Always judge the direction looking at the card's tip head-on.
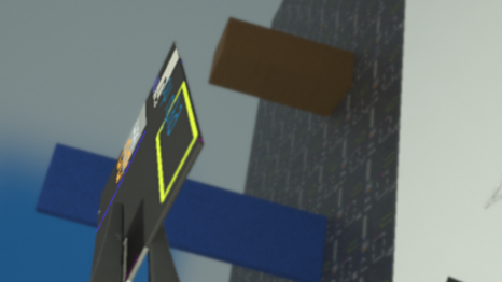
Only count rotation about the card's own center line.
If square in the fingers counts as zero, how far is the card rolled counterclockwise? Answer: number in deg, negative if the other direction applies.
24
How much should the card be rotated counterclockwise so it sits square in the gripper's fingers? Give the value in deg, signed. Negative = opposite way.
-24
